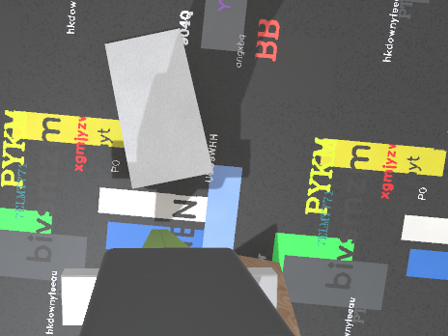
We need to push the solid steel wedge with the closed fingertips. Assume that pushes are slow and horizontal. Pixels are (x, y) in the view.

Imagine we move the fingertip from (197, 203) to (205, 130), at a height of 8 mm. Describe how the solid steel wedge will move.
It slides, and turns counterclockwise by about 30° (seen from above).
